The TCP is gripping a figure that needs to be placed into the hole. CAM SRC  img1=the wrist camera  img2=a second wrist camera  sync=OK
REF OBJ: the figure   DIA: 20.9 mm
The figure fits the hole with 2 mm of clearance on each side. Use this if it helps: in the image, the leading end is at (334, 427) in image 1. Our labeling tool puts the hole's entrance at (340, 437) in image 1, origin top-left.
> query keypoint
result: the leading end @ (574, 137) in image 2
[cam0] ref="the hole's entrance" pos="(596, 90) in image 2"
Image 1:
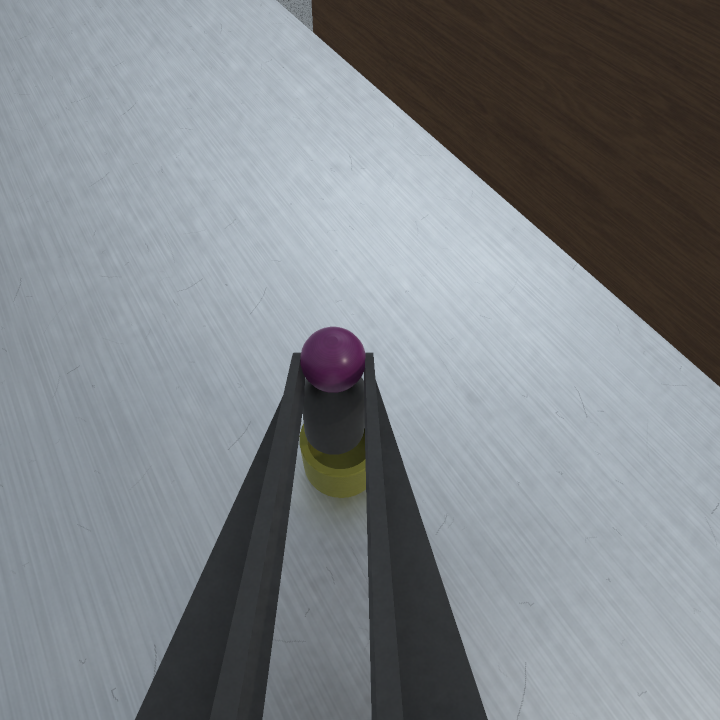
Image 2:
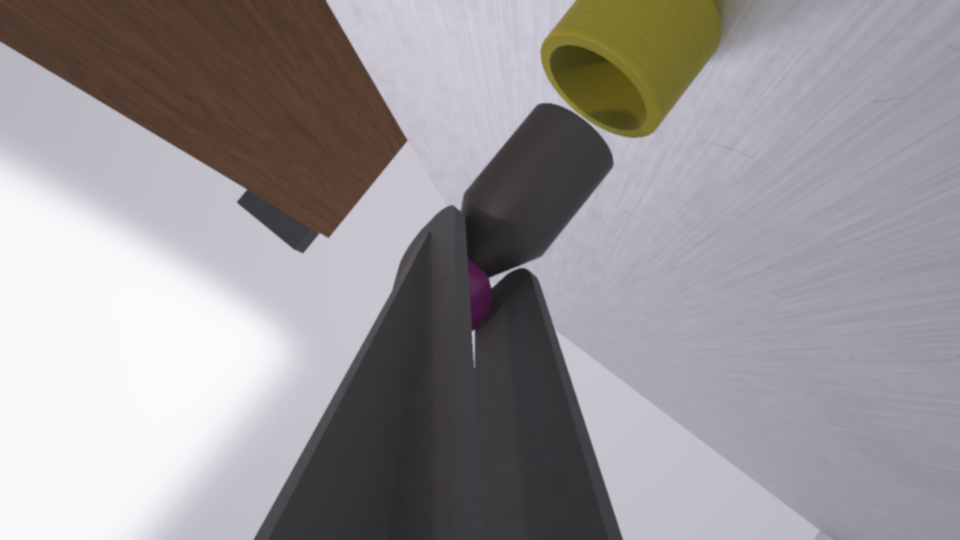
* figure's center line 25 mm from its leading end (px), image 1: (333, 391)
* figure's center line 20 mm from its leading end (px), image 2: (515, 209)
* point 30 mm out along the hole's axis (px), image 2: (511, 198)
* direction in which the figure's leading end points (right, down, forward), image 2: [0.63, -0.77, 0.08]
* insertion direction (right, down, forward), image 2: [0.61, -0.79, 0.07]
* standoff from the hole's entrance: 11.7 mm
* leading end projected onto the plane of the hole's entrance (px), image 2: (606, 95)
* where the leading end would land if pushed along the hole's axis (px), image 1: (335, 441)
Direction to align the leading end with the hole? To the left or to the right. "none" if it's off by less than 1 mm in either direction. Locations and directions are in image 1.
right
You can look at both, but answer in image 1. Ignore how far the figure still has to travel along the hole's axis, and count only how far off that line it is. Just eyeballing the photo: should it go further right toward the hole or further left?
It should go further right.
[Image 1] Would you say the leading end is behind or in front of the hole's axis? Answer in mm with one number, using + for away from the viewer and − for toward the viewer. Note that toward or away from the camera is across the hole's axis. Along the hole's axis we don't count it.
-1.7
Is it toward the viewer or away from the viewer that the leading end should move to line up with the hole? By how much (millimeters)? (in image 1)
1.7 mm away
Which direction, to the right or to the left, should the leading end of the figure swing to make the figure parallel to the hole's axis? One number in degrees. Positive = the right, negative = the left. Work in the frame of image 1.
1
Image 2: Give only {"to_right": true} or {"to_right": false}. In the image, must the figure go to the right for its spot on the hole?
{"to_right": false}
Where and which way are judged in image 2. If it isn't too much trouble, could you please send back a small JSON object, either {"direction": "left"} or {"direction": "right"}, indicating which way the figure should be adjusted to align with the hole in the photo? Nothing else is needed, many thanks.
{"direction": "left"}
